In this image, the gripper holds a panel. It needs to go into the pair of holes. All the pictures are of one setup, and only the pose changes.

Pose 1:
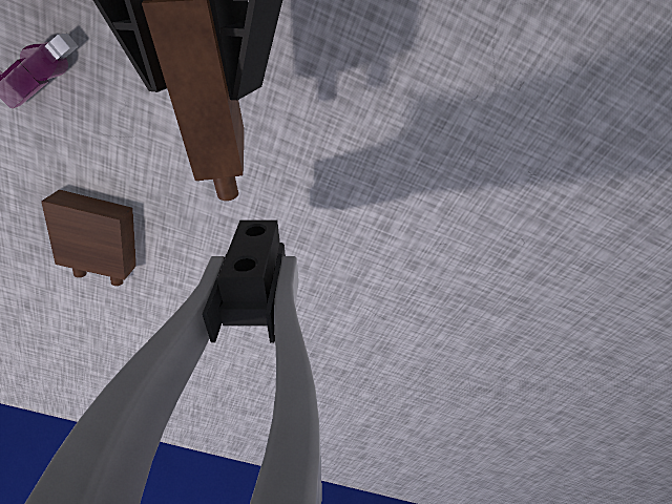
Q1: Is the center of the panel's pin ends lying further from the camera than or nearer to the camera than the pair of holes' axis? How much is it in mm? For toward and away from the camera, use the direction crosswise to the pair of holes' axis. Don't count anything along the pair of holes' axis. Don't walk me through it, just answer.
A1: further, 3.5 mm
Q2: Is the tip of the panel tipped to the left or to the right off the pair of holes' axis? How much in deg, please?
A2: right, 2°
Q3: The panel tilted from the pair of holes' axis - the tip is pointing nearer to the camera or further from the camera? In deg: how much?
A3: 0°
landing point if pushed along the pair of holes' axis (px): (241, 241)
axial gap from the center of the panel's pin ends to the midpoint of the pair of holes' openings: 24.9 mm

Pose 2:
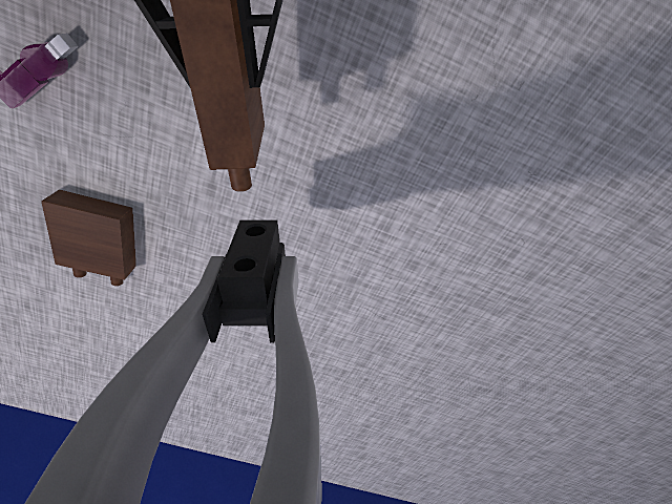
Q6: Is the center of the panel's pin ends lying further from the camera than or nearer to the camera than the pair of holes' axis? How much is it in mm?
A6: further, 7.4 mm
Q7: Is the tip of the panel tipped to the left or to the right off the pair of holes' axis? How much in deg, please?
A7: right, 1°
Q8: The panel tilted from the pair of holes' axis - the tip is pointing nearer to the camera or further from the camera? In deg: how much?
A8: 0°
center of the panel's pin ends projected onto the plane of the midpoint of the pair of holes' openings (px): (255, 233)
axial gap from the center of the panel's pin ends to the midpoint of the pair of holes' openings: 25.3 mm

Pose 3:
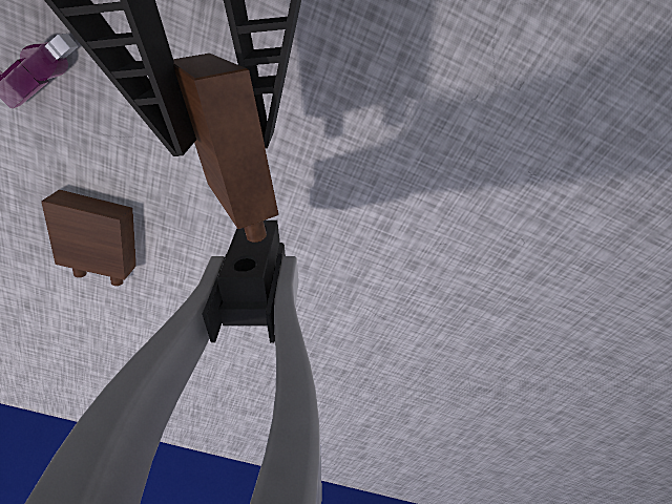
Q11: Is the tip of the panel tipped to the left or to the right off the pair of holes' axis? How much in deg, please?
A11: right, 5°
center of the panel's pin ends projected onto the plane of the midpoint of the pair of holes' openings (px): (250, 245)
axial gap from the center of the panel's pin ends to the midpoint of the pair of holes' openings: 9.6 mm
